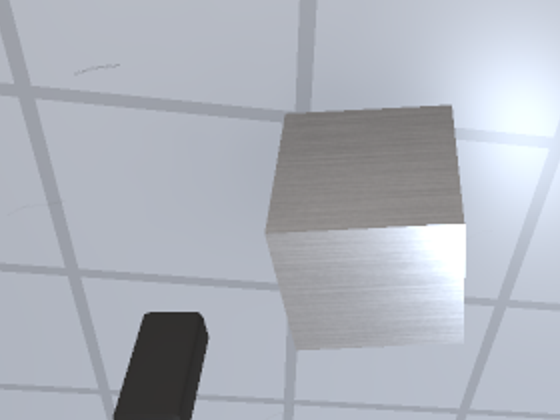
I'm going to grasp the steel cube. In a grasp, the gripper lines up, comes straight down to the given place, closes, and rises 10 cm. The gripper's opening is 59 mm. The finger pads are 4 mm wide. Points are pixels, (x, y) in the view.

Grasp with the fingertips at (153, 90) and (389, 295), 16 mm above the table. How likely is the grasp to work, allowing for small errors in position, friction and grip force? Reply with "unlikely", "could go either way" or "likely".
unlikely
